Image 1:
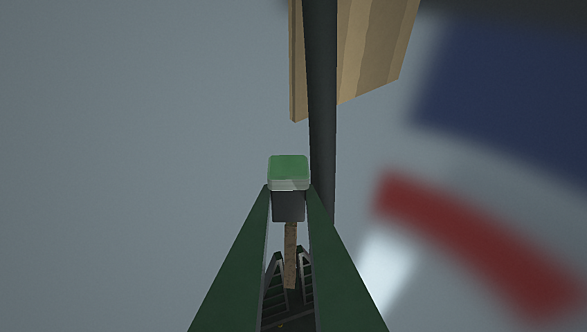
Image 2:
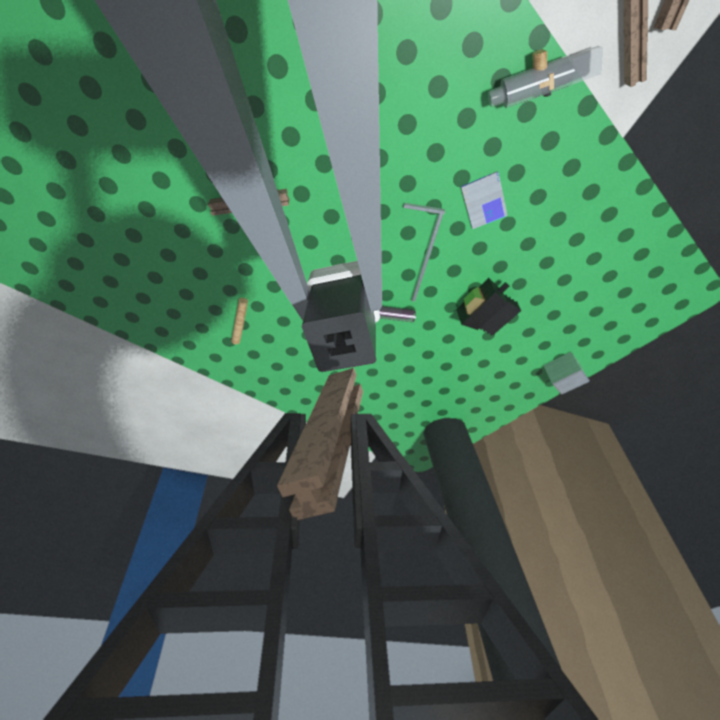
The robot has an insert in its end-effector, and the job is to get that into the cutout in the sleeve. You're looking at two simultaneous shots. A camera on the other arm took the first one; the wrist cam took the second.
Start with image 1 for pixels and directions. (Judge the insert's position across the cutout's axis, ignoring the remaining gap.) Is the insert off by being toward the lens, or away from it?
Away from the lens, 3 mm.
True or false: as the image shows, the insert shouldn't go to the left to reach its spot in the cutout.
False
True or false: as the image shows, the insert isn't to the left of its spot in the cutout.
True
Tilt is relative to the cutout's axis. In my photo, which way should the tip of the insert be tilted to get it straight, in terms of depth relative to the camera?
Toward the camera
